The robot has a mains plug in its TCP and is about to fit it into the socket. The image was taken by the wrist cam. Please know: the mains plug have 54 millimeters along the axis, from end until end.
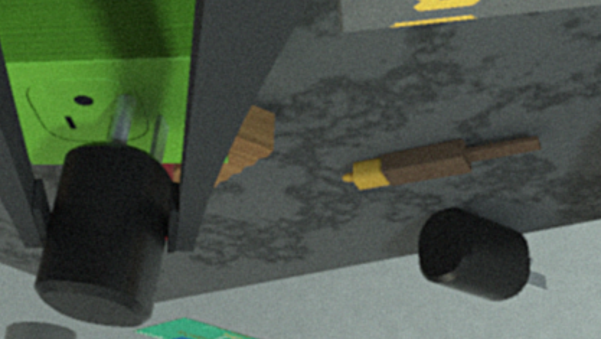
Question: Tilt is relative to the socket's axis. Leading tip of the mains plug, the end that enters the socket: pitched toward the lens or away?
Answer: Toward the lens

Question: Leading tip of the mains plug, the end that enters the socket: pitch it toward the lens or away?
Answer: Away

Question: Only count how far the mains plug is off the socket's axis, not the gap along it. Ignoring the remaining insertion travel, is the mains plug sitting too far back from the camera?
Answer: No.

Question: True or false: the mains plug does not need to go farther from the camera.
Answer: False

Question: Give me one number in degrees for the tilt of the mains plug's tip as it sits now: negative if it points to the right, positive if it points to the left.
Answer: -6°

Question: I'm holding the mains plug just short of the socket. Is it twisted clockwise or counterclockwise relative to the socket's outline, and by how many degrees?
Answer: Counterclockwise, 8 degrees.

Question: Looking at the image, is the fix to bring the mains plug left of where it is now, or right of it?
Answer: The fix is to bring it left.
